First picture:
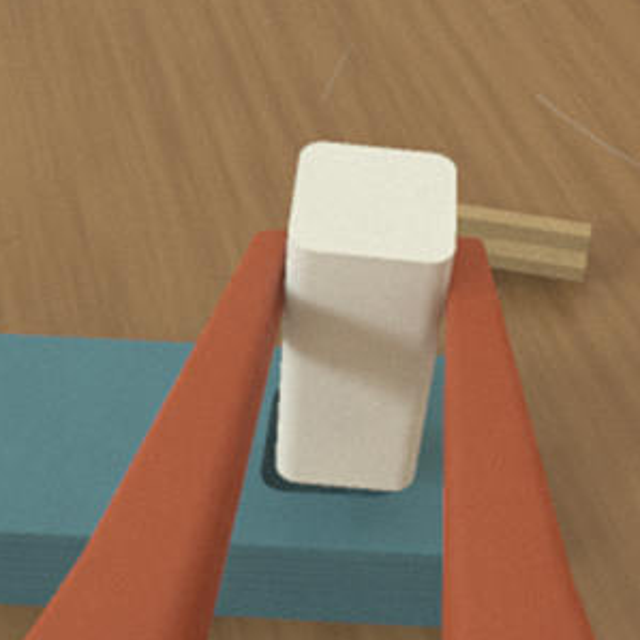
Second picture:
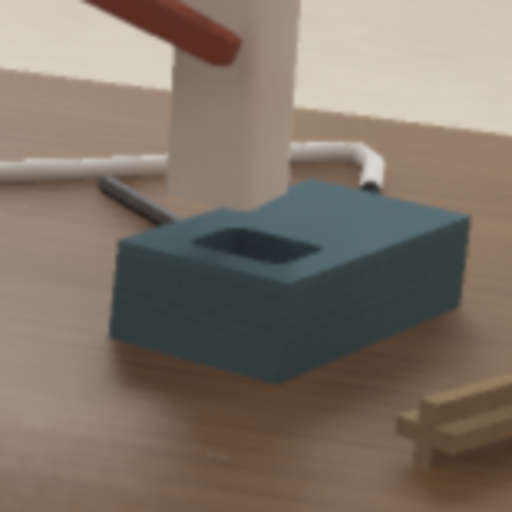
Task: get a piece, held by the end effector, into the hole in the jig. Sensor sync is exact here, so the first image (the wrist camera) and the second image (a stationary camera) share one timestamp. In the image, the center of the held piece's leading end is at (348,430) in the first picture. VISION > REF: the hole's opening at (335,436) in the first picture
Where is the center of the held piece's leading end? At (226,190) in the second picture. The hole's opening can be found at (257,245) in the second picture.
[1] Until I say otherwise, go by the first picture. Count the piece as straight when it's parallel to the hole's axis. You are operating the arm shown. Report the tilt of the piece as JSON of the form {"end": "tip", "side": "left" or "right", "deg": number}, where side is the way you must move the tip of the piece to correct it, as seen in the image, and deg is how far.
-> {"end": "tip", "side": "right", "deg": 5.1}
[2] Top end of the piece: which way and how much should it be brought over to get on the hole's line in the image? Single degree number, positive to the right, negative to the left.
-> -5.1°
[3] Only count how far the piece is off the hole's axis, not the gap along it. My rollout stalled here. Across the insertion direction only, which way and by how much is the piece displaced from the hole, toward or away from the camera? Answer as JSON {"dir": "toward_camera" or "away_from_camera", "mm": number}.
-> {"dir": "toward_camera", "mm": 6.3}
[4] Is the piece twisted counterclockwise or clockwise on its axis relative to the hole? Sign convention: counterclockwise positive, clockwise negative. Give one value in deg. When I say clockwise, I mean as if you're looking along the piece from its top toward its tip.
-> +1.0
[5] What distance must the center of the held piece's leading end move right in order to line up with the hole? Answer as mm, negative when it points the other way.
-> -1.9
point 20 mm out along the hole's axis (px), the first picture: (331,343)
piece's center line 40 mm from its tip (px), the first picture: (374,211)
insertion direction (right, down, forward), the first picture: [-0.02, 0.71, 0.70]
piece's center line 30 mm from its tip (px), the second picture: (236,33)
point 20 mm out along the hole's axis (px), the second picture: (268,139)
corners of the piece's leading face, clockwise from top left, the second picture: (159,192), (206,169), (293,189), (247,213)
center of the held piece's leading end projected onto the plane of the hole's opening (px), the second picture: (221,240)
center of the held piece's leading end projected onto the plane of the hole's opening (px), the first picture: (350,472)
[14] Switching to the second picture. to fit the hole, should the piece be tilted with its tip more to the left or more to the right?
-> left
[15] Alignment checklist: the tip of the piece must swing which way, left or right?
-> left
